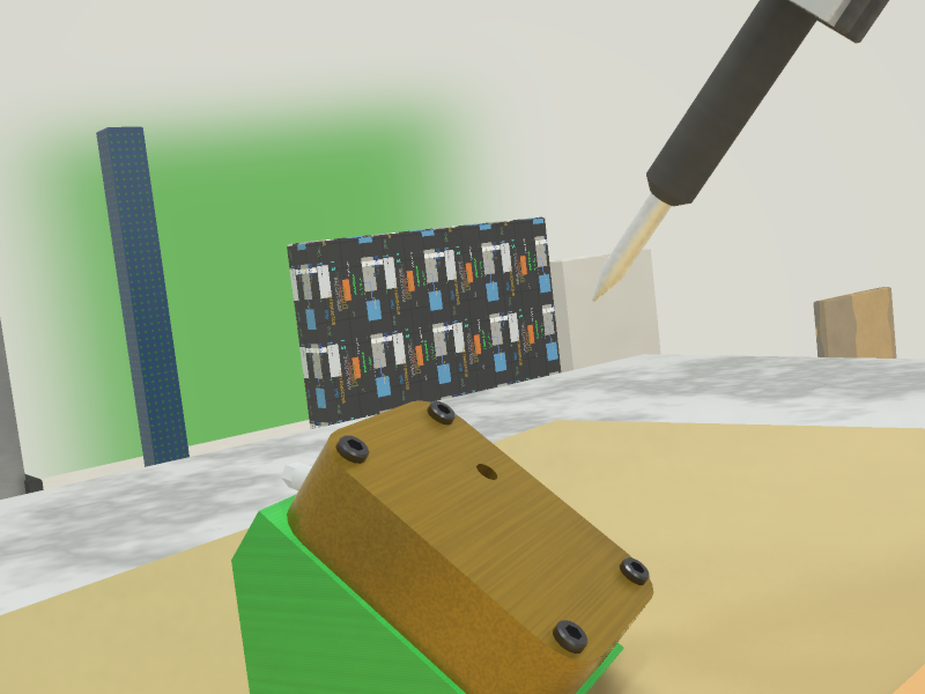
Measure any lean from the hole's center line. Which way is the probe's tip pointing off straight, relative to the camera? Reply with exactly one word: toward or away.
away
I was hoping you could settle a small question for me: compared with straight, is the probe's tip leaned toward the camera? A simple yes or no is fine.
No
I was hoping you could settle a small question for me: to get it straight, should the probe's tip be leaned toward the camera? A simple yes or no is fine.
Yes
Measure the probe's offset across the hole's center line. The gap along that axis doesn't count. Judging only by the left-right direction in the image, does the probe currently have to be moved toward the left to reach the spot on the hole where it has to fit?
No
